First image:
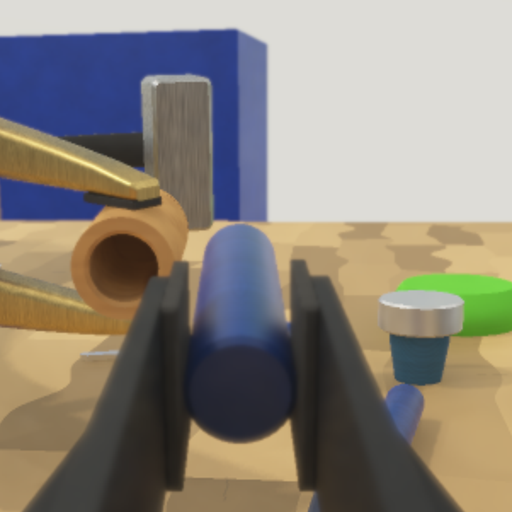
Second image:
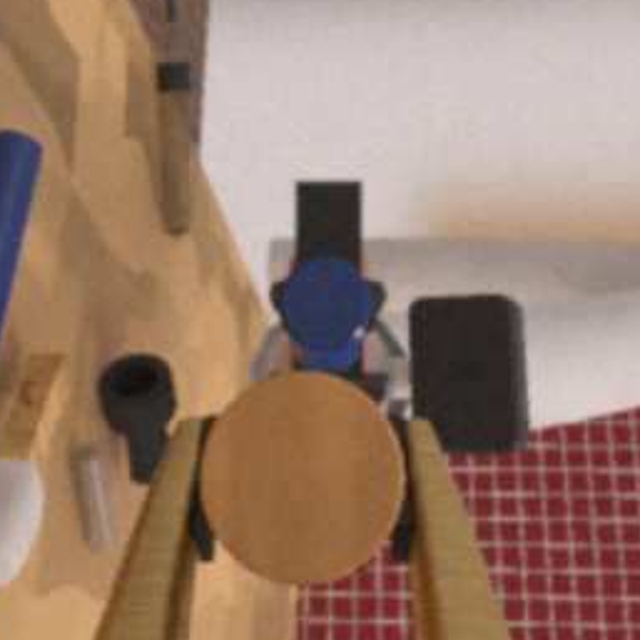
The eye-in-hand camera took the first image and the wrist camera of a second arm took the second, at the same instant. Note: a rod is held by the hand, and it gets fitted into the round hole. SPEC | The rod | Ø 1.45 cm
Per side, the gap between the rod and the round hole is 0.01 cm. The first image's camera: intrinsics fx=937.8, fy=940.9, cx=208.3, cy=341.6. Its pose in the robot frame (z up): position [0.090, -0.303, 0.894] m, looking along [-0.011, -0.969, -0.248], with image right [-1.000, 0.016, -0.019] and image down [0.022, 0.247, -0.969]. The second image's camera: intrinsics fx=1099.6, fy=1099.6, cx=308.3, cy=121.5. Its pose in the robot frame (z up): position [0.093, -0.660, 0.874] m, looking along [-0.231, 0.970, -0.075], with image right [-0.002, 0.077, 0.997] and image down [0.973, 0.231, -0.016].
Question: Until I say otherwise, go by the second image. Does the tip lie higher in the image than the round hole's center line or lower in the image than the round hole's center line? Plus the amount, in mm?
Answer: 24.4 mm higher
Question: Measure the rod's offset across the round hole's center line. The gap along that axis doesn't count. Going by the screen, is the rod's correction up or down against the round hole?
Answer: The correction is down on the screen.
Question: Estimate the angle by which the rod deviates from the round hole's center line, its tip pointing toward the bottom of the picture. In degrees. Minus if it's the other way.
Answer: 1
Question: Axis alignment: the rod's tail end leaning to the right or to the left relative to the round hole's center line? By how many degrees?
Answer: 1° right
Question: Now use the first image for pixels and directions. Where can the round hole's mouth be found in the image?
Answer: (123,269)
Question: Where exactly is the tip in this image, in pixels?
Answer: (239,258)
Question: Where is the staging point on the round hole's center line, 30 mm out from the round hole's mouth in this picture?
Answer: (100,311)
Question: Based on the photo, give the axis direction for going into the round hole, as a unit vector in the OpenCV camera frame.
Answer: [0.05, -0.32, 0.95]
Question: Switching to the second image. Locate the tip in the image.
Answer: (324,302)
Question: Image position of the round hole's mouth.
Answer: (303,471)
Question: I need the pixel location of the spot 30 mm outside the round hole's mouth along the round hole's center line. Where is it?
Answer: (304,469)
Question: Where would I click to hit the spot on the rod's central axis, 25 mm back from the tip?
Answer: (325,319)
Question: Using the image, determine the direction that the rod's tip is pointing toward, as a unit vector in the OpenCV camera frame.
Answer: [-0.02, -0.28, -0.96]
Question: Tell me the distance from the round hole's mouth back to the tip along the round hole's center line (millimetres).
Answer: 3.5
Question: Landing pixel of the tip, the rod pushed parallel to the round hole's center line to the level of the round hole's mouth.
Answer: (325,299)
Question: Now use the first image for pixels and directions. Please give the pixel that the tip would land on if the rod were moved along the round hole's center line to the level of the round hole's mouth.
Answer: (239,254)
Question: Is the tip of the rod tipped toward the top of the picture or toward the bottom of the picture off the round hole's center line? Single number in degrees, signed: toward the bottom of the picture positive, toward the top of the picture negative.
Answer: 1
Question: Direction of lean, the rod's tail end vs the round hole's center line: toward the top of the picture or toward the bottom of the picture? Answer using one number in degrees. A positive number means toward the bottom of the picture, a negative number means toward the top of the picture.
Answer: -1
